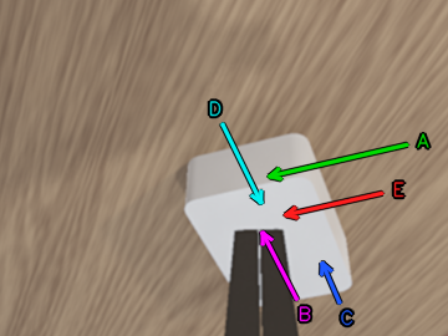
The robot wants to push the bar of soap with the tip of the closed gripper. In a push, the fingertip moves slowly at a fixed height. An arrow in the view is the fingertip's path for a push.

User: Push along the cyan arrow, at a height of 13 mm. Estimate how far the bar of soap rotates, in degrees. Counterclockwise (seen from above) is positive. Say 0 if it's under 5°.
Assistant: 0
